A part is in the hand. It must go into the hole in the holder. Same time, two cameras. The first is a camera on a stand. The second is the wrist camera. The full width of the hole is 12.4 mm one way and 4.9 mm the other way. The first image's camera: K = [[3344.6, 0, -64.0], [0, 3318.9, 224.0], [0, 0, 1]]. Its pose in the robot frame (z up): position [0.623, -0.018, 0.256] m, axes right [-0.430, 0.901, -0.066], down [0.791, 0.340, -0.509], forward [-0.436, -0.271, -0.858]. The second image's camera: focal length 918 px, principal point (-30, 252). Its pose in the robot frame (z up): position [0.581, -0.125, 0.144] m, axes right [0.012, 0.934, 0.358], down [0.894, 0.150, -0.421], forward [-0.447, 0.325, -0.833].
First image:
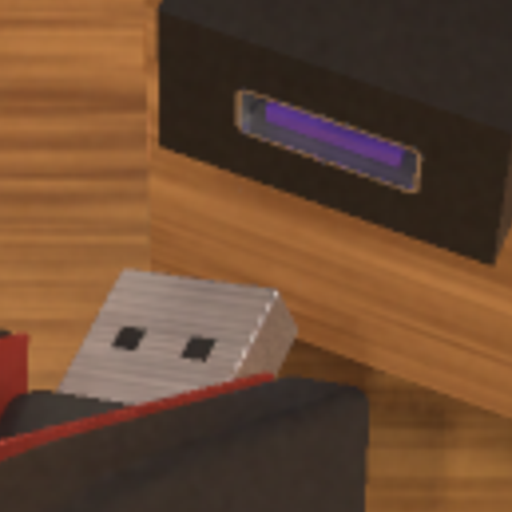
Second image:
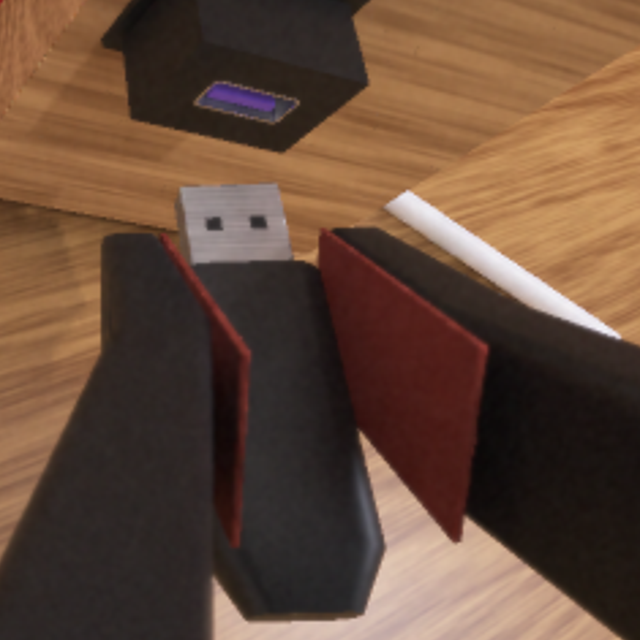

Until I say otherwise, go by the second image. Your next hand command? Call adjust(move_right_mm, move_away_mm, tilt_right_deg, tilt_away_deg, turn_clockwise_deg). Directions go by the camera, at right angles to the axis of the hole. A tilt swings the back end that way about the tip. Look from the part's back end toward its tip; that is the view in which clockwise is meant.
adjust(4.5, -0.5, -1, 3, 23)
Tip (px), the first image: (211, 297)
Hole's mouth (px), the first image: (328, 140)
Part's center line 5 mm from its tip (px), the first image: (179, 356)
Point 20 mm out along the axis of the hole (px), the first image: (208, 384)
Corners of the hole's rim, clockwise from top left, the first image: (241, 90), (418, 152), (413, 191), (240, 129)
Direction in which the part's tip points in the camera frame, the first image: [0.44, -0.76, 0.48]
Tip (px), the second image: (224, 193)
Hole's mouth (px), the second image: (246, 102)
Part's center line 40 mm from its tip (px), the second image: (285, 518)
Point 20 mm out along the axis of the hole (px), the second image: (271, 240)
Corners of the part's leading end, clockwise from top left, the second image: (179, 185), (278, 181), (268, 201), (173, 205)
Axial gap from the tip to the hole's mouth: 12.4 mm
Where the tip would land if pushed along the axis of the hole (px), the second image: (211, 111)
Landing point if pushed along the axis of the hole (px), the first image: (283, 151)
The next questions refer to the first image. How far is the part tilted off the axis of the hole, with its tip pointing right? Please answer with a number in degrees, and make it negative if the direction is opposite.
1
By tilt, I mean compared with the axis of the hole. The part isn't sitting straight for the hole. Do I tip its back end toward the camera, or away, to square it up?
Away
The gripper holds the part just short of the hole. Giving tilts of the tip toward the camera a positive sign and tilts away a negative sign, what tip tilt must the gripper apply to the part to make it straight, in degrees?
+3°
